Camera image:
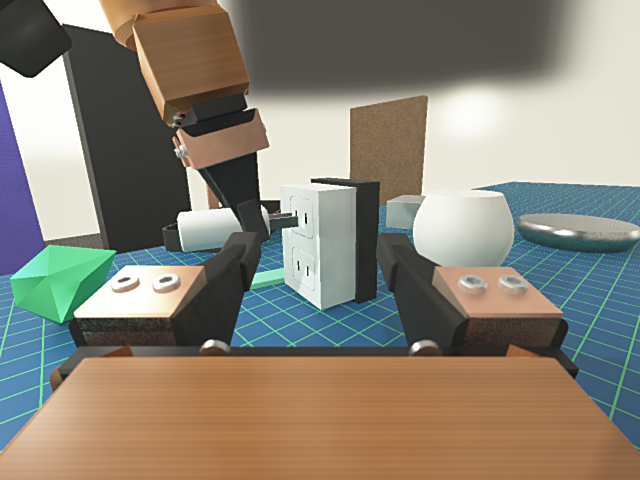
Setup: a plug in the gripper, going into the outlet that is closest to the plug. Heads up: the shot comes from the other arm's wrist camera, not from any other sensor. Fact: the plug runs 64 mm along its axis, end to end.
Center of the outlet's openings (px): [301, 217]
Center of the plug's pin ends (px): [295, 219]
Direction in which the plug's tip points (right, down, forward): [0.94, -0.13, 0.33]
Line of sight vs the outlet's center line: 62°
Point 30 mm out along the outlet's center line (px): [255, 223]
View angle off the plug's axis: 75°
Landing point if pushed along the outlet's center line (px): [305, 217]

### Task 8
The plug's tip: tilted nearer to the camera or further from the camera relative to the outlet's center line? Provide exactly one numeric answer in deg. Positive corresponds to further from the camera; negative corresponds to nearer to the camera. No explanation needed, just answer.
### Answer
-11

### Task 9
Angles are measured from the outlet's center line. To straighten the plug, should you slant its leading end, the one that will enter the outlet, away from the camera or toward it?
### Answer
away

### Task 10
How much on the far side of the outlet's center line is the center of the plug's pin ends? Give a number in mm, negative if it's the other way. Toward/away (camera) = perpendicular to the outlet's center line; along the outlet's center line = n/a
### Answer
-6
